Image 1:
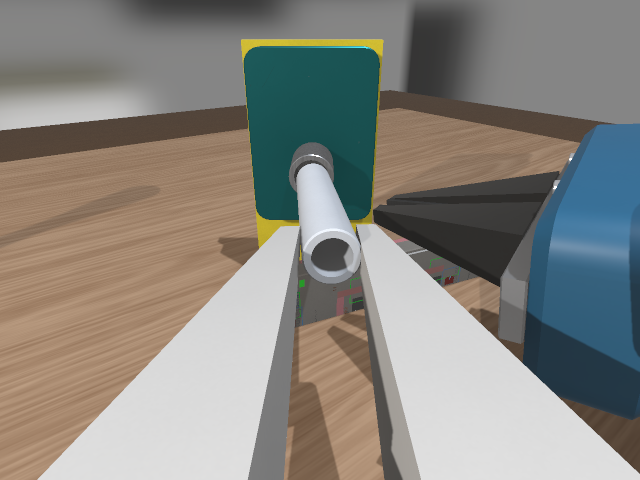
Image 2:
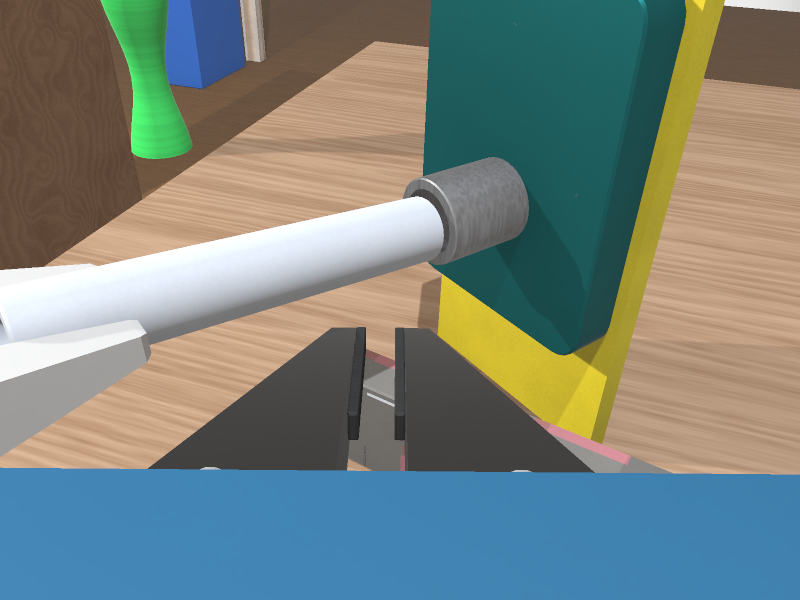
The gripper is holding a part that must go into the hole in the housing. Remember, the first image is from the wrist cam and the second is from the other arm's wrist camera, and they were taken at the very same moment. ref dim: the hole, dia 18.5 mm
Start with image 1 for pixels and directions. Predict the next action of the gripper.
Swing the part's rear end 4° to the left and 7° away from the viewer, pivoting on its tip. Shift the part 1.0 mm to the left and 0.6 mm toward the viewer. Then guide it straight in.
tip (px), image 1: [313, 180]
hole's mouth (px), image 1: [311, 177]
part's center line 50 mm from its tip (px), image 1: [319, 206]
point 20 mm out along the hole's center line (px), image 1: [310, 190]
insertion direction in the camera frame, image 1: [0.00, -0.46, 0.89]
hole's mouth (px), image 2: [427, 222]
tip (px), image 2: [420, 229]
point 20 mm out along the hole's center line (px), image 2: [366, 242]
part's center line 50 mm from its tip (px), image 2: [256, 271]
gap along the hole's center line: 3.1 mm
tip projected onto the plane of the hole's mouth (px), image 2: [429, 226]
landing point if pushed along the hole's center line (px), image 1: [313, 178]
